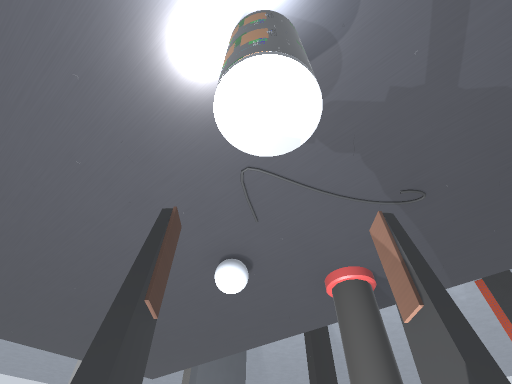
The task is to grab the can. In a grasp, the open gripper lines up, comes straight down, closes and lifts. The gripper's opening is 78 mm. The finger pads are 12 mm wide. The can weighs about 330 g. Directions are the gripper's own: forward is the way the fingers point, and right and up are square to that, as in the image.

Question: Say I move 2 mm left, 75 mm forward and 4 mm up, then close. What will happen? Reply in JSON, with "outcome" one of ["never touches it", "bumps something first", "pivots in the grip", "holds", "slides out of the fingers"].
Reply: {"outcome": "never touches it"}
